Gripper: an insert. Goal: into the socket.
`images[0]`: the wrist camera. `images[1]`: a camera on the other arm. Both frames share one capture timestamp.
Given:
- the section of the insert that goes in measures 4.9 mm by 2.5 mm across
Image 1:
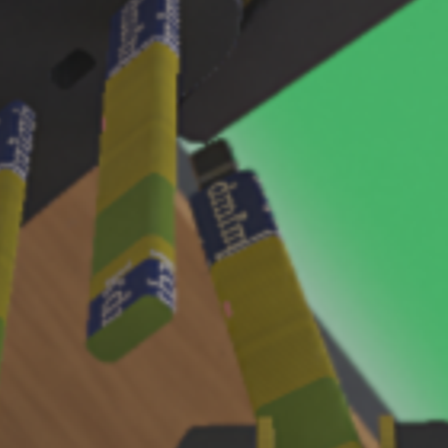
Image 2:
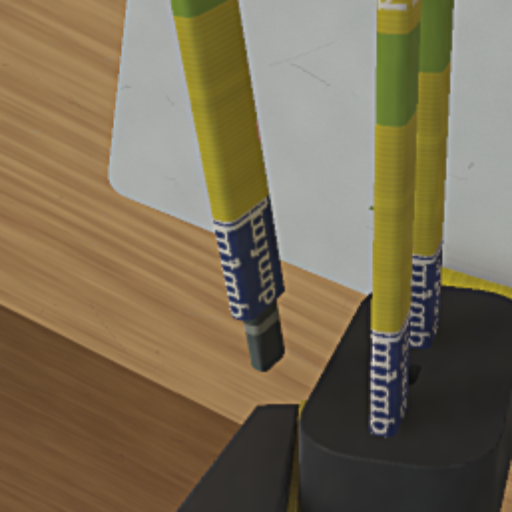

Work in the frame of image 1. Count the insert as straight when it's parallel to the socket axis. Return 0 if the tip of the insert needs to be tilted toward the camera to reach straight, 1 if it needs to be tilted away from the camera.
0
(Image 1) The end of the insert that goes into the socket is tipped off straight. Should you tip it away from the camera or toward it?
toward
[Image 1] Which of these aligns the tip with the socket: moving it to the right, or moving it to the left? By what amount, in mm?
15.4 mm left
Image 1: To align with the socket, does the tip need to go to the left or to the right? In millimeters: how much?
15.4 mm left
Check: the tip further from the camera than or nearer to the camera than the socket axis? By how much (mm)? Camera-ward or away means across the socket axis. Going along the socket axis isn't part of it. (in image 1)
8.4 mm further
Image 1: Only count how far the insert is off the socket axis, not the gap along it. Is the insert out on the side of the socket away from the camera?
Yes
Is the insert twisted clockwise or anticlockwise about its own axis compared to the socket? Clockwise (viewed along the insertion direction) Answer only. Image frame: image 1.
clockwise
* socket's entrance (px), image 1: (71, 69)
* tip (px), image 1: (210, 151)
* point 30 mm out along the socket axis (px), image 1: (54, 227)
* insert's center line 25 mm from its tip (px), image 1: (253, 274)
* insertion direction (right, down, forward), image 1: [-0.05, -0.58, 0.81]
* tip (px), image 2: (269, 361)
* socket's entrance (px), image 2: (407, 373)
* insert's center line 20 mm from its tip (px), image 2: (244, 223)
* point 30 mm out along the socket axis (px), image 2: (414, 149)
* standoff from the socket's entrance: 1.9 mm
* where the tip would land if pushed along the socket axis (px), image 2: (269, 374)
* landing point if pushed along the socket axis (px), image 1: (210, 142)
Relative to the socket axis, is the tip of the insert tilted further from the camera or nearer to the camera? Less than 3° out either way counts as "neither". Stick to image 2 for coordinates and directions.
further
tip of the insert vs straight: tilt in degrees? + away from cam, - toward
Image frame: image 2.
+7°
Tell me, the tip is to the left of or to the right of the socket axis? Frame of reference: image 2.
left
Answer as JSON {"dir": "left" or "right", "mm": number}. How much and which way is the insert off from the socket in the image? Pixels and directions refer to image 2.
{"dir": "left", "mm": 17.5}
